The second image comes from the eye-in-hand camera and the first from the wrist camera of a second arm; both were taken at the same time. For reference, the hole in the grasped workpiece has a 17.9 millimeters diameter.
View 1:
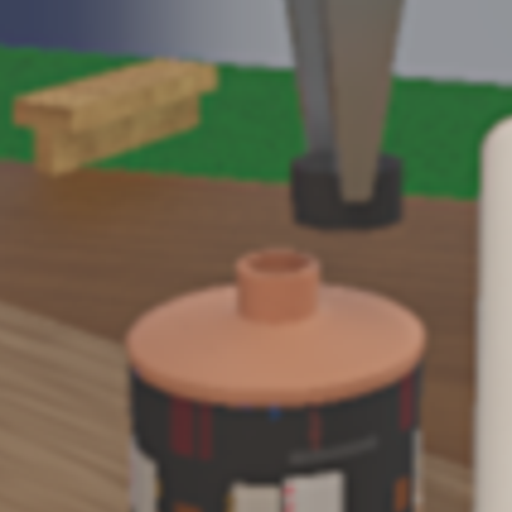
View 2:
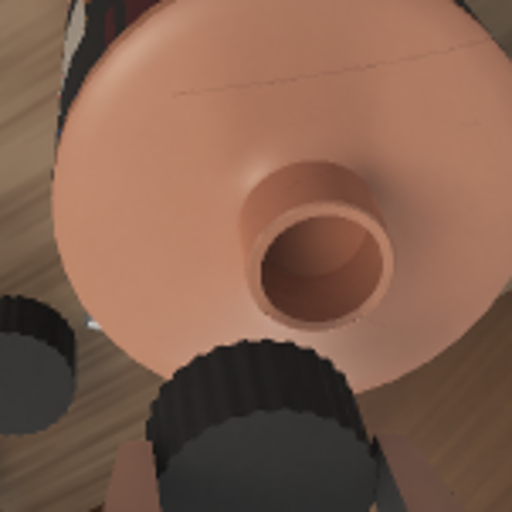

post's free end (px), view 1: (277, 263)
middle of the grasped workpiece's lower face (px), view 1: (347, 217)
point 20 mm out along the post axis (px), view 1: (277, 174)
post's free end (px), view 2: (322, 270)
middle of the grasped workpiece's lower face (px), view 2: (251, 426)
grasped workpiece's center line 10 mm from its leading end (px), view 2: (263, 484)
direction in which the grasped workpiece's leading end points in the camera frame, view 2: [0.00, -0.42, 0.91]
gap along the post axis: 12 mm
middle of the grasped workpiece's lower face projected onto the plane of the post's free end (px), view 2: (242, 364)
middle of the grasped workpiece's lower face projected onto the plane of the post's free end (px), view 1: (346, 270)
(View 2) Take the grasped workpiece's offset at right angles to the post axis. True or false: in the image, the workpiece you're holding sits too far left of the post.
True
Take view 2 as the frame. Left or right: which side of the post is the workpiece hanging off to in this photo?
left
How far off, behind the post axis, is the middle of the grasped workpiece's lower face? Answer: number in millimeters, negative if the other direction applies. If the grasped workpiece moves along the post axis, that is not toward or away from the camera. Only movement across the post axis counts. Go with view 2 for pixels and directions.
+11
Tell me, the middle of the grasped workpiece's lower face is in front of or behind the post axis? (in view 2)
behind
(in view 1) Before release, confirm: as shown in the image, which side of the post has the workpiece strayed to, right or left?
Right
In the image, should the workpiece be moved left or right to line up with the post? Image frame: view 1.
Left
